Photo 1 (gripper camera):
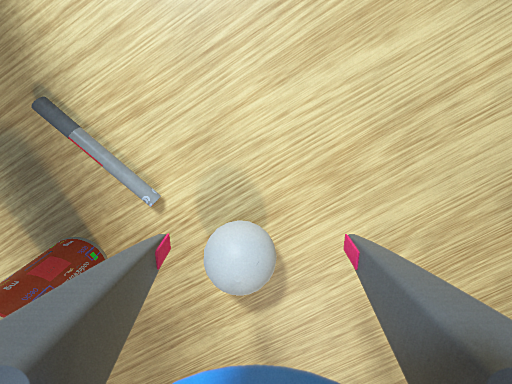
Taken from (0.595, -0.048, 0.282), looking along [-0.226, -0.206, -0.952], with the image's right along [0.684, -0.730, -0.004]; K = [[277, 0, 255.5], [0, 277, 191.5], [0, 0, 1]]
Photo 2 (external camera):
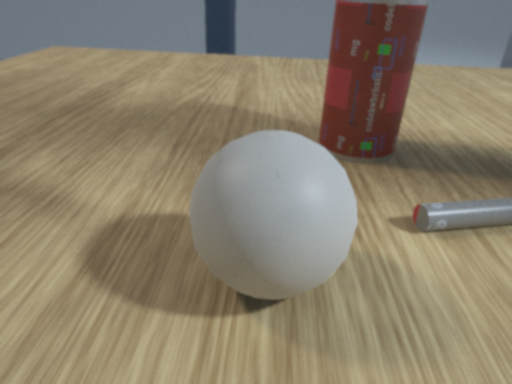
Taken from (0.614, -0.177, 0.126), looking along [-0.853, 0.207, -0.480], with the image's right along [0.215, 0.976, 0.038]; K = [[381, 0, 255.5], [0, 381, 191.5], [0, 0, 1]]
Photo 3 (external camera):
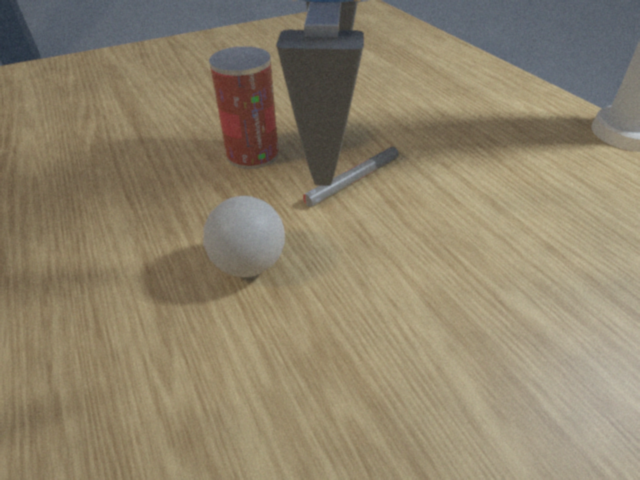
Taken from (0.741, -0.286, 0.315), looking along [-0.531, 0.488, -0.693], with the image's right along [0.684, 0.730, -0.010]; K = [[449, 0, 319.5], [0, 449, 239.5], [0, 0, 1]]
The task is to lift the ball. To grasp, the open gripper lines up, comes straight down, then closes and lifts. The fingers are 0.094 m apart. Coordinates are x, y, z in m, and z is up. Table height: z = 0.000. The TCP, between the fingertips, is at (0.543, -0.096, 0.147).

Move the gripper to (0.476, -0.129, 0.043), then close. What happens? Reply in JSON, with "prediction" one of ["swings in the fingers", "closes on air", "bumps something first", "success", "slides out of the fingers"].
{"prediction": "success"}
